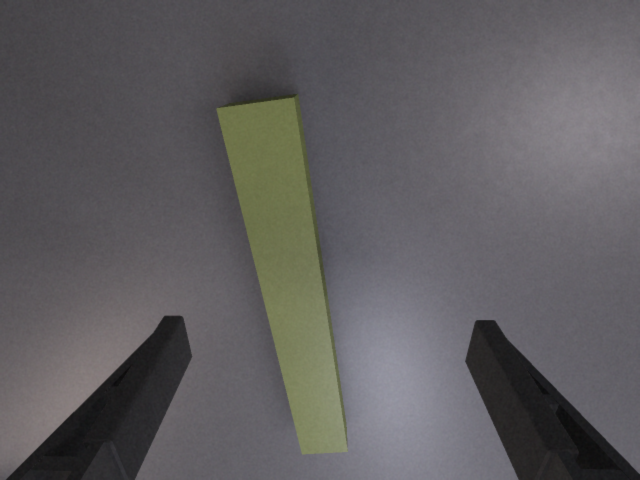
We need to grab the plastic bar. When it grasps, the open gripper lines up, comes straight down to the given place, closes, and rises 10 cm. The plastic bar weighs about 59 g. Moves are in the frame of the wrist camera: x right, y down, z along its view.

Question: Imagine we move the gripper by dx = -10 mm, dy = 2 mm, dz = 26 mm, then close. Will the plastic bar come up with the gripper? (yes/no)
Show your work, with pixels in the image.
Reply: Open fingertips: (187, 324) and (417, 327)
Their height above the table: 18 mm
Way in: clear.
Between the pads: nothing. They close 2 mm short of it.
Answer: no

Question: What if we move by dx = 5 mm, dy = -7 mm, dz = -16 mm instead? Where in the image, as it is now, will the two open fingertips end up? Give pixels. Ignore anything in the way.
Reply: (183, 327) and (509, 332)
